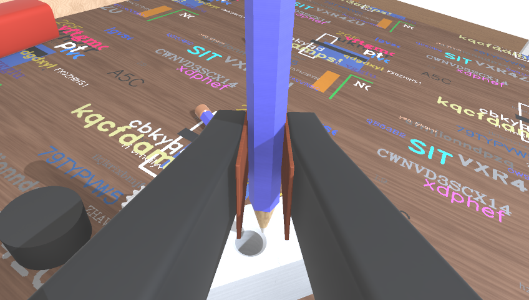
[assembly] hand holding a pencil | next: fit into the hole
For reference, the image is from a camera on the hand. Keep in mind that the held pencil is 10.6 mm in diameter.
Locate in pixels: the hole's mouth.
(249, 240)
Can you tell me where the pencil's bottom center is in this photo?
(263, 232)
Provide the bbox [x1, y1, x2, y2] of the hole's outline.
[235, 228, 263, 253]
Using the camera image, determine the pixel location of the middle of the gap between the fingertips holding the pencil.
(265, 140)
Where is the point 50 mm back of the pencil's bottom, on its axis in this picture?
(265, 131)
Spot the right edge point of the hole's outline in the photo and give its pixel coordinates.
(263, 244)
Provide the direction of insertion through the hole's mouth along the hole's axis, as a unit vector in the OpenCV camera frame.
[-0.14, 0.73, 0.67]
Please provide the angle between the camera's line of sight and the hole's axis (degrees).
32°
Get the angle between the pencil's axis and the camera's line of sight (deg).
33°
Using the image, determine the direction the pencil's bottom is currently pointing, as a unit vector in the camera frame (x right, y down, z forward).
[-0.02, 0.74, 0.68]
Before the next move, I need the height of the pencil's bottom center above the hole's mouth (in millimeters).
6 mm
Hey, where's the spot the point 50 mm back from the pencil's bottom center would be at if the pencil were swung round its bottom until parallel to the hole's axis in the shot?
(287, 131)
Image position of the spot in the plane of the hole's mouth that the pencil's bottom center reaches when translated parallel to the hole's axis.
(261, 240)
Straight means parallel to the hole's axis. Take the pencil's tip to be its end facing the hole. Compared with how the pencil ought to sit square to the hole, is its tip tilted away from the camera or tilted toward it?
Away from the camera
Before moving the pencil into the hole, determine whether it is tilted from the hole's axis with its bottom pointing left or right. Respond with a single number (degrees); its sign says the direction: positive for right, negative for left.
7
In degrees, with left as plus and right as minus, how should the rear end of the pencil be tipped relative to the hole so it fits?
-7°
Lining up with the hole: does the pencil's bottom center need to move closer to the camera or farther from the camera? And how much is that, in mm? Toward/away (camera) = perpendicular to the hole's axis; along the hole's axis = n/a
closer, 1 mm
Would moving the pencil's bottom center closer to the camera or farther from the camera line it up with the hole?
closer
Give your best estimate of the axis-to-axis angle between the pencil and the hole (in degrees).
7°
